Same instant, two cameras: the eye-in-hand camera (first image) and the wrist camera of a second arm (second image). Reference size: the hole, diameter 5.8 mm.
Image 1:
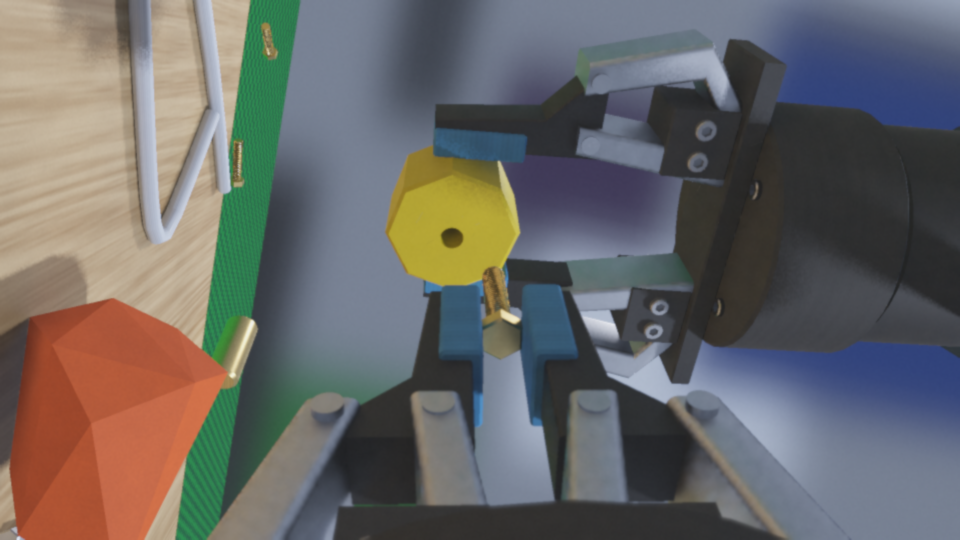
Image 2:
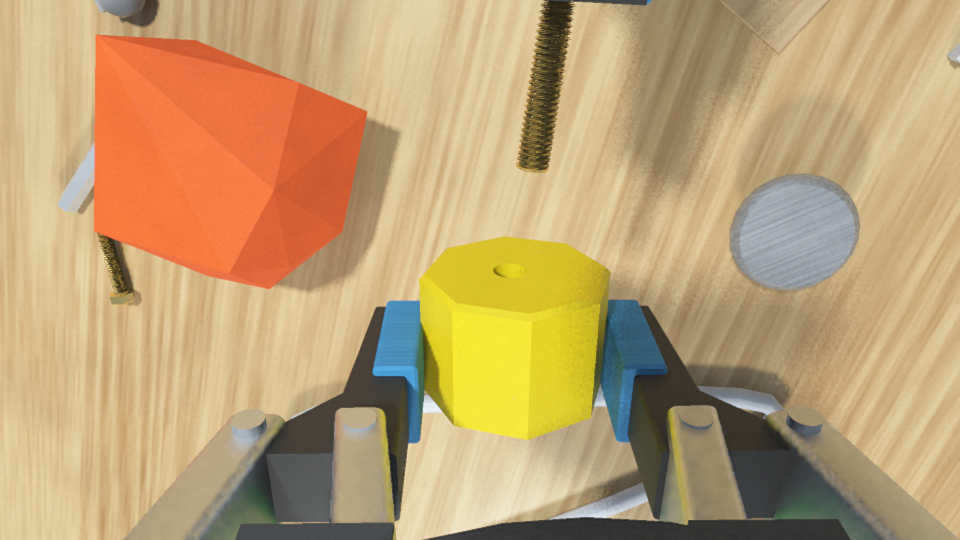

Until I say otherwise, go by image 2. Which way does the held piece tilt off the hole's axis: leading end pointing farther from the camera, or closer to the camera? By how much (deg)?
Closer, 1°
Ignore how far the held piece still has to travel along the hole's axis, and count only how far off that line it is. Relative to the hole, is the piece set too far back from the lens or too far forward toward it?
Too far forward toward the lens, 8.8 mm.
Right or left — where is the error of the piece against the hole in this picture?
Right
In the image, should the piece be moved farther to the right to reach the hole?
No
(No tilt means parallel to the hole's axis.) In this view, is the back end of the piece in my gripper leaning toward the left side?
No
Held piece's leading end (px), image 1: (493, 275)
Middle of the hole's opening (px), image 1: (451, 238)
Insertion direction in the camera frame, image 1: [-0.03, -0.51, 0.86]
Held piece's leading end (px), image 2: (531, 168)
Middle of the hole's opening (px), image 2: (509, 270)
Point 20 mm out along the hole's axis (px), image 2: (512, 156)
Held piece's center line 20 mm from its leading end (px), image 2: (554, 27)
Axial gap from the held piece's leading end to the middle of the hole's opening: 20.7 mm
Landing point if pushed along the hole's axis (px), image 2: (527, 294)
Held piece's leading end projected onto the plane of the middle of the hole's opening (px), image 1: (489, 232)
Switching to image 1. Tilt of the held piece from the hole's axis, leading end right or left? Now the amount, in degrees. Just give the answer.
Left, 1°
